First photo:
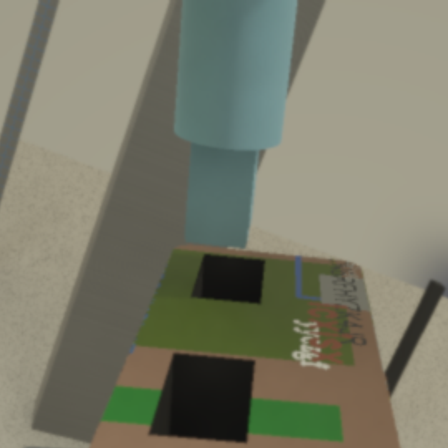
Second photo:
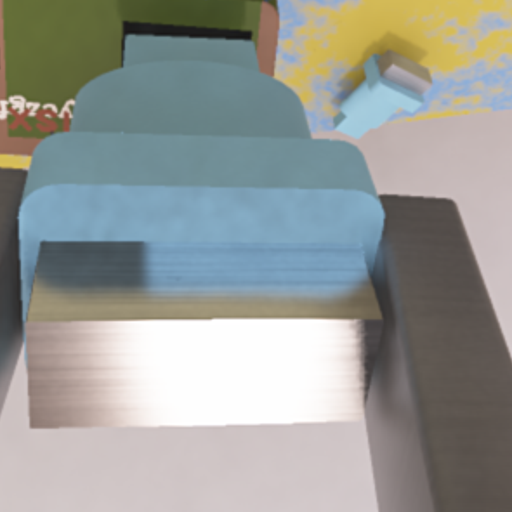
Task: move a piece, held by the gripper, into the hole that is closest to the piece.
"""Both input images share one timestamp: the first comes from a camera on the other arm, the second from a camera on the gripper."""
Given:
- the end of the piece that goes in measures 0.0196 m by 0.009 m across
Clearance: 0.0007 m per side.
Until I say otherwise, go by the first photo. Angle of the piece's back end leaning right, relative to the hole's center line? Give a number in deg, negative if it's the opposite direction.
1
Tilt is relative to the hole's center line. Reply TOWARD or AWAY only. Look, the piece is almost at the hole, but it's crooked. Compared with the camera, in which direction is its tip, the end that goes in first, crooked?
TOWARD
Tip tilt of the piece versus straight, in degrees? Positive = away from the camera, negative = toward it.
-4°
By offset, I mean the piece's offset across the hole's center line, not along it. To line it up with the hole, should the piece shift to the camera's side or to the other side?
the camera's side
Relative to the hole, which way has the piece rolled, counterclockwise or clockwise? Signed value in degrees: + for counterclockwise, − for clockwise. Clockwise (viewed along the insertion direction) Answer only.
0
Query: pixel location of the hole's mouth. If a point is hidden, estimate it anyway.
(230, 277)
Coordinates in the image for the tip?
(220, 231)
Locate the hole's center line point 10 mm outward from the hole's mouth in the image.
(234, 214)
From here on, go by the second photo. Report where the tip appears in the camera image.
(188, 62)
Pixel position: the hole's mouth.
(186, 54)
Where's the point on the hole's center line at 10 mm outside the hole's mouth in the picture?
(183, 82)
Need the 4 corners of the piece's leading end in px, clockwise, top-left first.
(129, 34), (250, 40), (245, 88), (127, 83)
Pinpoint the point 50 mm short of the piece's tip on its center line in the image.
(200, 274)
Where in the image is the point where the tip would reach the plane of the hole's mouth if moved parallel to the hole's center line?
(190, 43)
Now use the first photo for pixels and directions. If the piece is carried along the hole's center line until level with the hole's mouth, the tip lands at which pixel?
(217, 274)
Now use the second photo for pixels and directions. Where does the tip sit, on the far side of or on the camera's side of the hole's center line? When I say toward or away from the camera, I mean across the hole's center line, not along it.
camera's side
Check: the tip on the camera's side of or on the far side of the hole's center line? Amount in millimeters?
camera's side, 2 mm
